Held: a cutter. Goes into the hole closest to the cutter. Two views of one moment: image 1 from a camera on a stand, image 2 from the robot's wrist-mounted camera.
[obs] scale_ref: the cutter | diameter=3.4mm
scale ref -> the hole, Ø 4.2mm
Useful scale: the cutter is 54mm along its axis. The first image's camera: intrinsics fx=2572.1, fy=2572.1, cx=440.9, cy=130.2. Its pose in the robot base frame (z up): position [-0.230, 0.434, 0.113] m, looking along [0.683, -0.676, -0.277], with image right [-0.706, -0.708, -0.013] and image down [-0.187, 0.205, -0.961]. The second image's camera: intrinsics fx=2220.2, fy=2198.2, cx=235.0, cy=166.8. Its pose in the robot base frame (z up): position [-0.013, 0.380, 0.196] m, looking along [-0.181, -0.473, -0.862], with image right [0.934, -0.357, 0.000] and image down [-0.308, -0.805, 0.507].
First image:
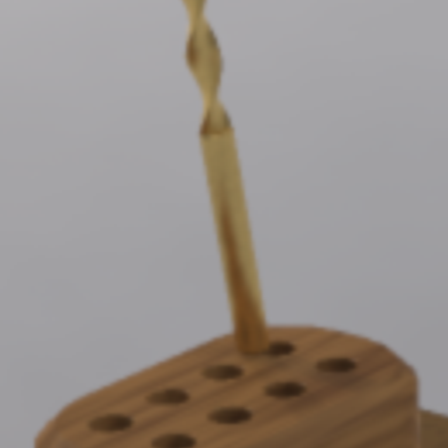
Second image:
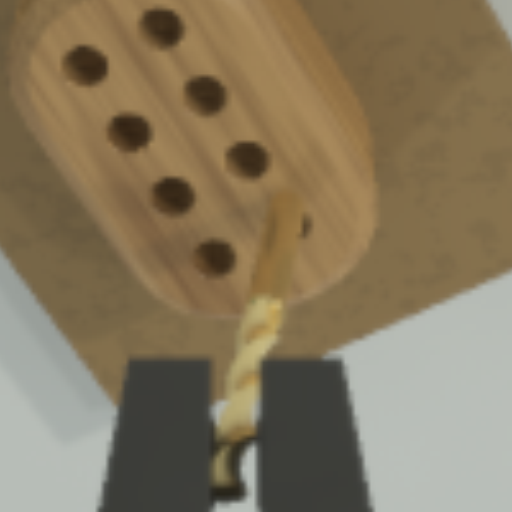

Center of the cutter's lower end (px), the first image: (253, 348)
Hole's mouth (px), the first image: (275, 348)
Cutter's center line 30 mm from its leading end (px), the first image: (206, 73)
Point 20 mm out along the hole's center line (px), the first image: (268, 155)
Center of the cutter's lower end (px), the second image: (287, 206)
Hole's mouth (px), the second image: (287, 224)
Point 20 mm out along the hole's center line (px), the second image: (292, 348)
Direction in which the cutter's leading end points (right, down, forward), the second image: [0.10, -0.36, 0.93]
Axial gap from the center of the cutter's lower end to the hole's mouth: 0 mm
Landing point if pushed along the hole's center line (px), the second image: (287, 203)
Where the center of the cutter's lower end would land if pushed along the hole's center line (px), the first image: (253, 352)
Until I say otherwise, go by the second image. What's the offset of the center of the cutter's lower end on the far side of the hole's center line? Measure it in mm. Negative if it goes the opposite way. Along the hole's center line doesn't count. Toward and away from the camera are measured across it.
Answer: -2
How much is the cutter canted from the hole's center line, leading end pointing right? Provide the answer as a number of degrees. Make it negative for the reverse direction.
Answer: 5.4
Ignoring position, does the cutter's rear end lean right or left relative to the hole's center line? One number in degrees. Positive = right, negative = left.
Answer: -5.4
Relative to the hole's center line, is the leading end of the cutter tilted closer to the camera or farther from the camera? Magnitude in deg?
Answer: Farther, 9.5 deg
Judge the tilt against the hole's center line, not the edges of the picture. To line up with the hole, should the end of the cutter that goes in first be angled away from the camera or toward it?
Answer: toward
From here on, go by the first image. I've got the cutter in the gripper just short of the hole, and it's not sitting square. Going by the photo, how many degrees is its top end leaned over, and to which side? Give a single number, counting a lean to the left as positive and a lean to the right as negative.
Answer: 6.7°
